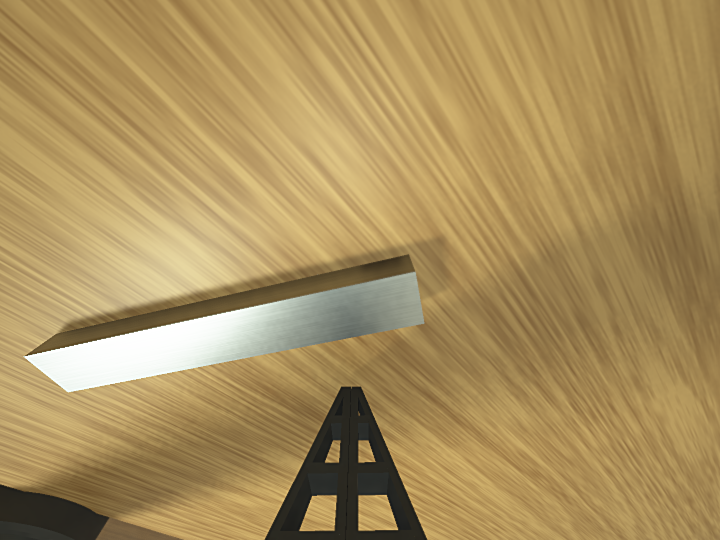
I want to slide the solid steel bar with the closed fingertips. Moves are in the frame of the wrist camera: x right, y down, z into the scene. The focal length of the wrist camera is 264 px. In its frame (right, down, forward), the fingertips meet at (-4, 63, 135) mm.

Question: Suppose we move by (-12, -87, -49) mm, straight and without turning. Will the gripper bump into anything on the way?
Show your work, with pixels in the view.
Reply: Path of the gripper's tip: (351, 392) to (307, 194)
Height above the table: 6 mm to 6 mm
After 37 mm, a finger hits the solid steel bar at (319, 342).
Answer: Yes.

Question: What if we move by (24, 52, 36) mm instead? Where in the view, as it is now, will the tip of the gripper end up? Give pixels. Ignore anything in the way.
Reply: (390, 446)
